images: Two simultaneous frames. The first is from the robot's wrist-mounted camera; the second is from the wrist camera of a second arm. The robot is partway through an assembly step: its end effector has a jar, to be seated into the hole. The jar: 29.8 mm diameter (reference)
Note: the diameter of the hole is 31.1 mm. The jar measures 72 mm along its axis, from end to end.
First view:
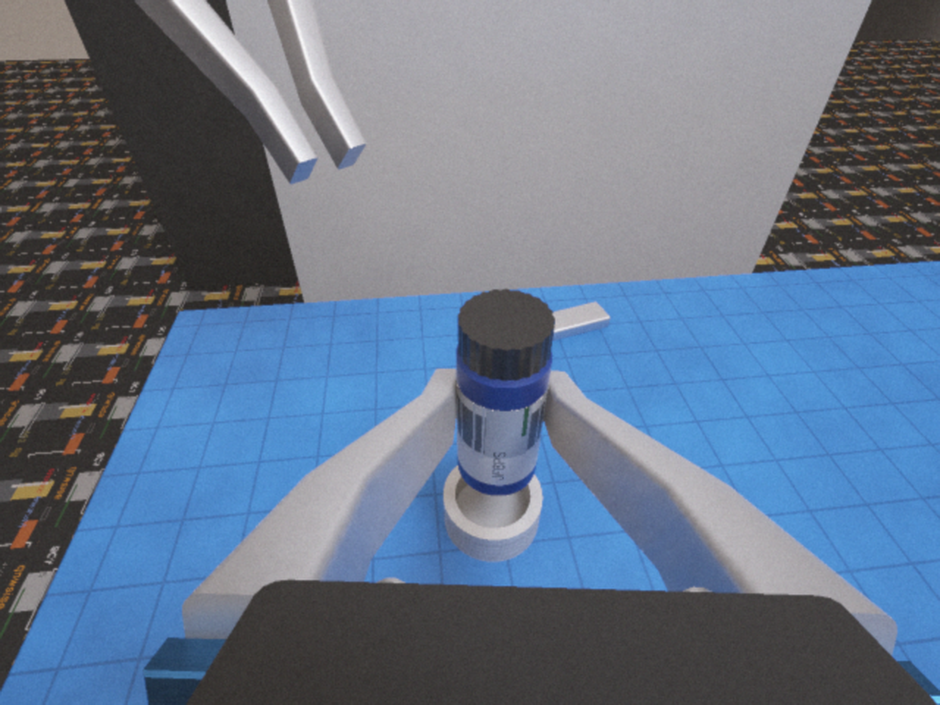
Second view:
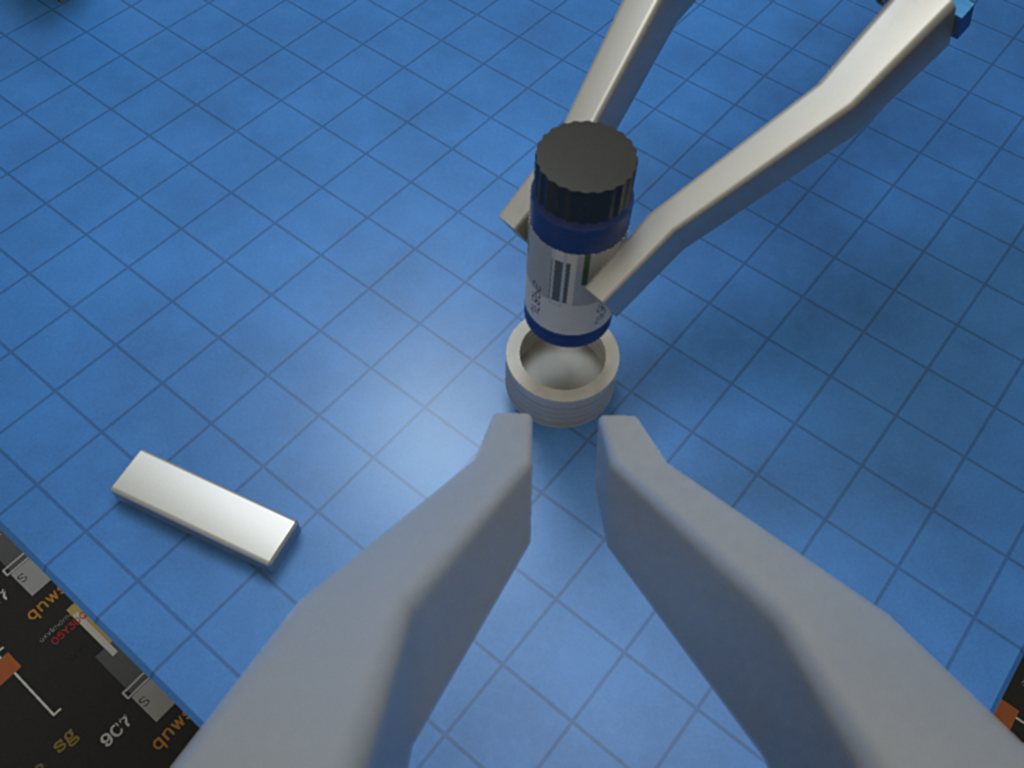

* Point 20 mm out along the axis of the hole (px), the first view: (494, 464)
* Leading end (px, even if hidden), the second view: (567, 315)
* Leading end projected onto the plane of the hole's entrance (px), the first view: (494, 495)

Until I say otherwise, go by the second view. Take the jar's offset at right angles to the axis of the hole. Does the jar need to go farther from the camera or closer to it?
Closer to the camera, by 1.2 mm.

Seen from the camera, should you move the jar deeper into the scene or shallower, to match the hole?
Shallower
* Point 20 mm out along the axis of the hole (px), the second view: (566, 319)
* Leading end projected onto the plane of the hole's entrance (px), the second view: (563, 350)
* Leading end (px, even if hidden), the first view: (496, 464)
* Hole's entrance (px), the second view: (562, 353)
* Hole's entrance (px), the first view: (492, 493)
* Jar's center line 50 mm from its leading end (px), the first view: (502, 371)
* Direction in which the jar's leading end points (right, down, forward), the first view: [-0.01, 0.74, 0.67]
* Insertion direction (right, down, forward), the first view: [-0.01, 0.74, 0.67]
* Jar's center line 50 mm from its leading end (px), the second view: (580, 211)
